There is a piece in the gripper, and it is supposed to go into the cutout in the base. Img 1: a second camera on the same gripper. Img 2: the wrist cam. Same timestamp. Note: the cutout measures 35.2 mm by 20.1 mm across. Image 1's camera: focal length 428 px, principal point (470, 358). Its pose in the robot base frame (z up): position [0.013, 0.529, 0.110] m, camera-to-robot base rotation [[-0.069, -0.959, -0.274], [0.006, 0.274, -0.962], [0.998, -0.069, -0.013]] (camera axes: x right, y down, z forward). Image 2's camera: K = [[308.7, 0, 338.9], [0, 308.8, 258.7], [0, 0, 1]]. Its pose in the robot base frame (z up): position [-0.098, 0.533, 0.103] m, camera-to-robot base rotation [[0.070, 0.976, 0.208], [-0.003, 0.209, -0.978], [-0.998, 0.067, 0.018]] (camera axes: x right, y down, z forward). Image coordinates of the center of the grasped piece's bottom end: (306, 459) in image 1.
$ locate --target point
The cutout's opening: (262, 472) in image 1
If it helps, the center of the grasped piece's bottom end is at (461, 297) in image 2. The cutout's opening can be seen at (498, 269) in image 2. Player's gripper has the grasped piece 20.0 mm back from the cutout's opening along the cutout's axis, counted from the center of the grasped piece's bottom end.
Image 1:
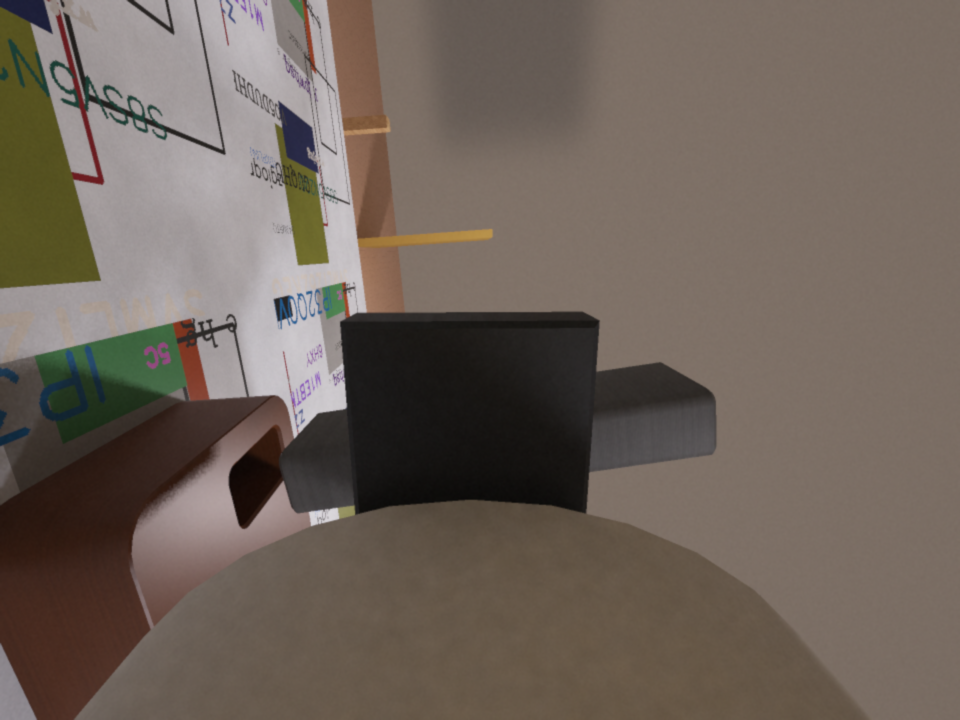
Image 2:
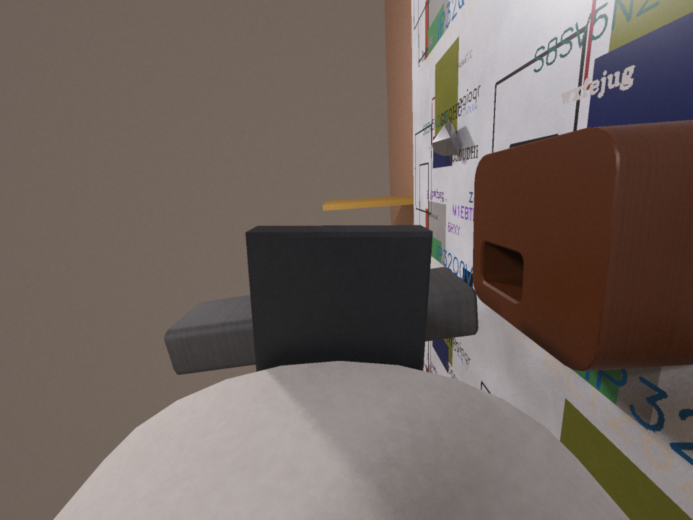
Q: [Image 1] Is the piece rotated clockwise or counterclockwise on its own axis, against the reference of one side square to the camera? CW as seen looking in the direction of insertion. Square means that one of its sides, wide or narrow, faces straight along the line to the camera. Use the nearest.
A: counterclockwise
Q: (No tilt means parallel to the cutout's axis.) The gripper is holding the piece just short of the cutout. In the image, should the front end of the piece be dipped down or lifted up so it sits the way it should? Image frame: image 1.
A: up
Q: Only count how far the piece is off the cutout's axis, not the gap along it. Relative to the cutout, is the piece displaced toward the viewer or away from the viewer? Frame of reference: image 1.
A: Toward the viewer
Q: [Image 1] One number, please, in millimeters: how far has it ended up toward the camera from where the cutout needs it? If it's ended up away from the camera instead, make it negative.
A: +11.9 mm
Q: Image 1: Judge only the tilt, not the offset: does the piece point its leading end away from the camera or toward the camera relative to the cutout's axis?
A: away
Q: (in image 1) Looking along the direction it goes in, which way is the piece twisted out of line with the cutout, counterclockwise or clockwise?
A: It's twisted 2° clockwise out of line.
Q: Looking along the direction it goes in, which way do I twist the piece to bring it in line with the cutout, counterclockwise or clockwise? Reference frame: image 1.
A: Twist it 2° counterclockwise.
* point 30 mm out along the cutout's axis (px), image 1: (349, 466)
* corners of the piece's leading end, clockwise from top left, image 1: (317, 414), (328, 459), (292, 513), (277, 458)
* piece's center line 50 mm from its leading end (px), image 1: (462, 436)
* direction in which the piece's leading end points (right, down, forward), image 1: [-0.99, 0.15, 0.03]
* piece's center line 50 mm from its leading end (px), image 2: (344, 313)
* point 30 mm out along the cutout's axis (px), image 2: (431, 273)
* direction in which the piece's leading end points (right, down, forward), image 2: [0.99, -0.15, -0.04]
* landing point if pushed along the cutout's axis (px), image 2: (508, 294)
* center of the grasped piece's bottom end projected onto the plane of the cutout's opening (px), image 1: (243, 463)
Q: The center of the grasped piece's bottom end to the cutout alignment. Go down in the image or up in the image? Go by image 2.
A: up
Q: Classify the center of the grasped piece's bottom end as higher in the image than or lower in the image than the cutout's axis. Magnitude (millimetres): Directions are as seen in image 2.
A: lower, 10.9 mm
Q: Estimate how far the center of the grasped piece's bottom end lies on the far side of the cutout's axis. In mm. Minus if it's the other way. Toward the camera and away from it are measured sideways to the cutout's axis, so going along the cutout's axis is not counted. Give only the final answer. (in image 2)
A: -5.8
